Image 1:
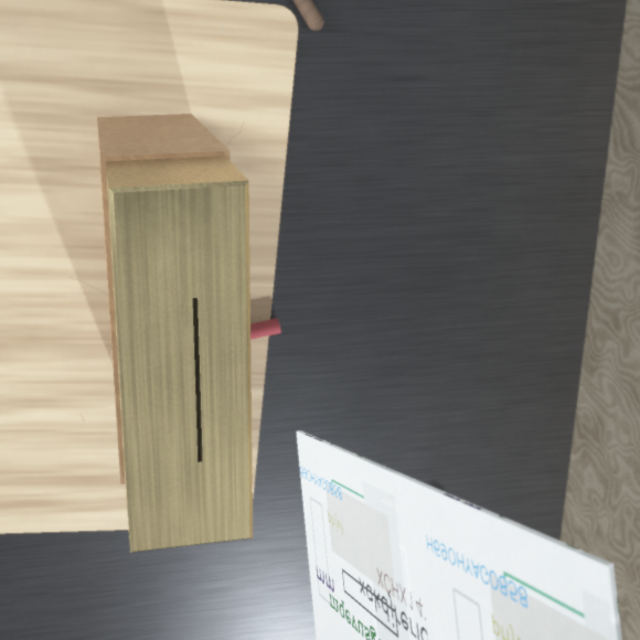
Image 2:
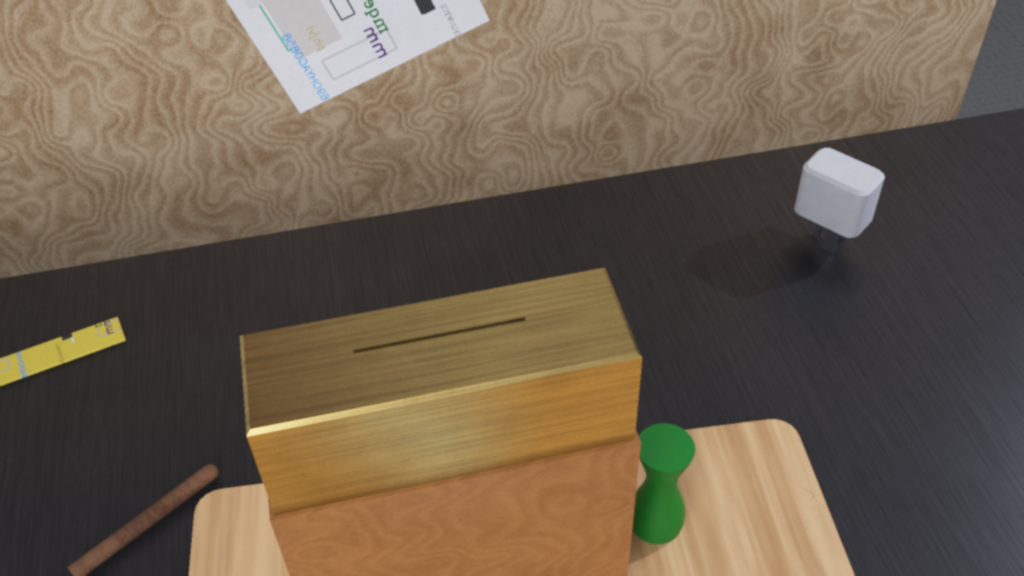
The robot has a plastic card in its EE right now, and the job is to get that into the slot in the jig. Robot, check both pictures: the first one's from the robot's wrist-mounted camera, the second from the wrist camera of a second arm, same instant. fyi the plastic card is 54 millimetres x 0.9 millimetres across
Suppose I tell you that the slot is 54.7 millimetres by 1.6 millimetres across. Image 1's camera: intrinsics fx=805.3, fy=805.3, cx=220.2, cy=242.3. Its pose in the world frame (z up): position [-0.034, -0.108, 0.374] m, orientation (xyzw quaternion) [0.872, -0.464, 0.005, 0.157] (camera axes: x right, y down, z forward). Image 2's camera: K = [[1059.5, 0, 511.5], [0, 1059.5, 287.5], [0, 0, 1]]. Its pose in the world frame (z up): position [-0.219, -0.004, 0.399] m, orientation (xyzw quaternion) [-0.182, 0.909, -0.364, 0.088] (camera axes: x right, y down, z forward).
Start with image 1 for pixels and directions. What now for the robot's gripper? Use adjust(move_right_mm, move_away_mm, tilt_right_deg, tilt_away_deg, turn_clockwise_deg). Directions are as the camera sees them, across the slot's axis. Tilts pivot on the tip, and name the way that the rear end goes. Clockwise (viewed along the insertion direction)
adjust(-11.0, -0.2, -12, 17, 0)

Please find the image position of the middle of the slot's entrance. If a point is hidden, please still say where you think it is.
[197, 382]

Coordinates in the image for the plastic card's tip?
[311, 569]

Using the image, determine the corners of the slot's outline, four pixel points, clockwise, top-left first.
[192, 300], [197, 300], [202, 459], [197, 460]

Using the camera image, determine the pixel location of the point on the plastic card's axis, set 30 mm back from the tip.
[379, 628]

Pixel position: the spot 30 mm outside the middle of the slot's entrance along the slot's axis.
[212, 430]

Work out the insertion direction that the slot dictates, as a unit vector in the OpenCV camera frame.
[-0.16, -0.27, 0.95]

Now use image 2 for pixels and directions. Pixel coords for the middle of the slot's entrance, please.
[440, 335]

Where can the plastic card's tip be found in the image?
[393, 67]

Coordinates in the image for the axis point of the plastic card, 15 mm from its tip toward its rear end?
[366, 18]

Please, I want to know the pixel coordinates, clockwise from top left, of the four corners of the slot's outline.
[355, 349], [522, 317], [523, 321], [356, 353]

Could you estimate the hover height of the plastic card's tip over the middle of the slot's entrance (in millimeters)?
93 mm

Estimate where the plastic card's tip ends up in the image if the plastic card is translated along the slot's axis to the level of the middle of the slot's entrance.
[425, 312]

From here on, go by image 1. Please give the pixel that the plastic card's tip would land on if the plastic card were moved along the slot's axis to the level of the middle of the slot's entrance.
[231, 370]

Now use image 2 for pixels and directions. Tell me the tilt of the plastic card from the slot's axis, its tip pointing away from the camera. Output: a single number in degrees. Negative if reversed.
-5.2

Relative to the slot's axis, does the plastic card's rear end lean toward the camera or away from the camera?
Away
